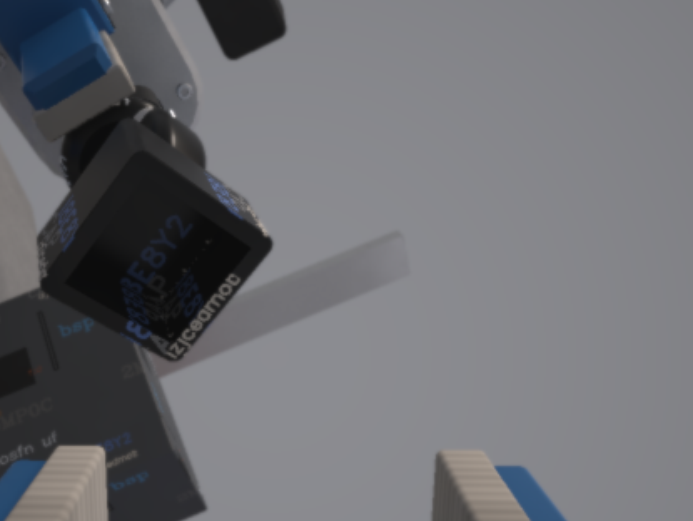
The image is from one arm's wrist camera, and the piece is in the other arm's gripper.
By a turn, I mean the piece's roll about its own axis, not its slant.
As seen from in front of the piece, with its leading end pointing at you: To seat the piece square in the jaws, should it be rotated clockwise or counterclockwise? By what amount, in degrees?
Clockwise, 23°

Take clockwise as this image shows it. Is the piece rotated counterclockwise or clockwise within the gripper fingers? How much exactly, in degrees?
Counterclockwise, 23°

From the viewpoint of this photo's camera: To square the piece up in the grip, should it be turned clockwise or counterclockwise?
Clockwise

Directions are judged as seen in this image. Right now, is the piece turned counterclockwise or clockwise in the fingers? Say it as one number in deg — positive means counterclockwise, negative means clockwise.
+23
